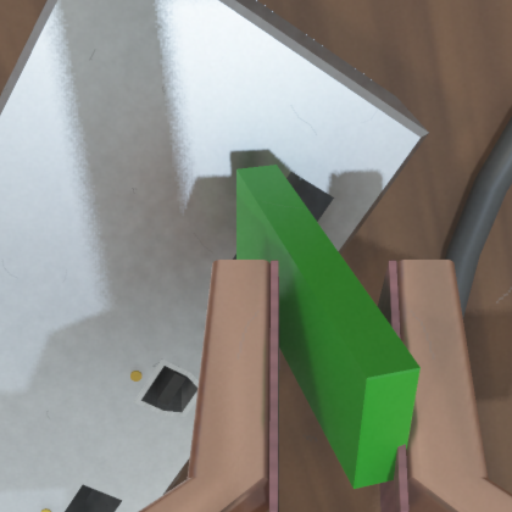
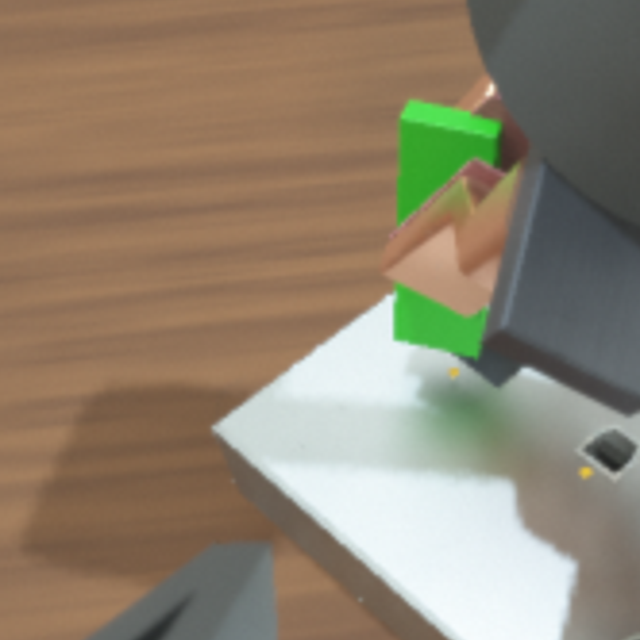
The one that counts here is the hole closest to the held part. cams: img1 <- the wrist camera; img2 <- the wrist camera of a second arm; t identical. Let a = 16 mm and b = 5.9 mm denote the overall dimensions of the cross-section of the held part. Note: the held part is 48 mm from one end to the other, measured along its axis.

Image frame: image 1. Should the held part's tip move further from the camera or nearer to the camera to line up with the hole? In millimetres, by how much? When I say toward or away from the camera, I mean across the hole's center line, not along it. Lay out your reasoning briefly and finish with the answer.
Image 1: tip at x=255, y=216, hole at x=280, y=232
Image 2: tip at x=439, y=340, hole at x=480, y=351
Let g be the gap along the axis, d the offset away from image 1's camera, and s the offset to the right in image 1
s ≈ -3.1 mm
In image 1 it looks -3.2 mm out along the axis: 0.4 g + 0.92 d + 0.03 s = -3.2
In image 2 it looks 3.3 mm out along the axis: 0.64 g - 0.09 d + 0.76 s = 3.3
Solving: g = 7.9 mm, d = -6.8 mm
Answer: further, 6.8 mm

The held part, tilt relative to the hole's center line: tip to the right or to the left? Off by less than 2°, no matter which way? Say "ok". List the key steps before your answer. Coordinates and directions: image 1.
Tip at x=255, y=216
30 mm back along its center line: x=326, y=334
If it were straight, that would be at x=278, y=311
The difference has a component of 41.2 px to the right
At about 8.4 px/mm, that's 41.2 / 8.4 = 4.9 mm
Its back end leans asin(4.9 / 30) = 9° that way, so its tip points to the left
Answer: left

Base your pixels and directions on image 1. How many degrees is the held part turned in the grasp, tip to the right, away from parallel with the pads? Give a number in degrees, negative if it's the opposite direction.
-18

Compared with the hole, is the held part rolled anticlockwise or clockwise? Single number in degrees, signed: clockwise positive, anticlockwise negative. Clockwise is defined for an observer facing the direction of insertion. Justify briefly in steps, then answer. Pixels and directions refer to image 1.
Across its tip, its midline runs from x=236, y=219 to x=274, y=214
Matched to the hole, that would run from x=239, y=208 to x=271, y=224
So it's rolled about 33° anticlockwise
Answer: -33

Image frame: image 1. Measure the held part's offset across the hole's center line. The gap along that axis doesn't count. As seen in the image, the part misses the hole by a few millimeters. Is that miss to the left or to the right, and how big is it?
To the left, 3.1 mm

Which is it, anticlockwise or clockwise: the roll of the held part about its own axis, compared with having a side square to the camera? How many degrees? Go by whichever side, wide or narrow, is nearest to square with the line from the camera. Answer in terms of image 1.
clockwise, 28°

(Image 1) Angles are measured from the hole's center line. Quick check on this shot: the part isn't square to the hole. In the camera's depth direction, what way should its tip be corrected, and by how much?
Away from the camera, 10°

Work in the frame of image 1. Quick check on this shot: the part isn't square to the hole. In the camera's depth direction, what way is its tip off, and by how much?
Toward the camera, 10°
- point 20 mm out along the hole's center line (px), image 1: x=297, y=287
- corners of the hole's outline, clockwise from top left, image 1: x=291, y=171, x=334, y=197, x=270, y=288, x=228, y=265
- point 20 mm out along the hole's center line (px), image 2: x=468, y=281
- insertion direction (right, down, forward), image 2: [0.03, 0.62, 0.79]
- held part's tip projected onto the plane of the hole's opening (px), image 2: x=444, y=366
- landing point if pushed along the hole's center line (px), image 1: x=251, y=197
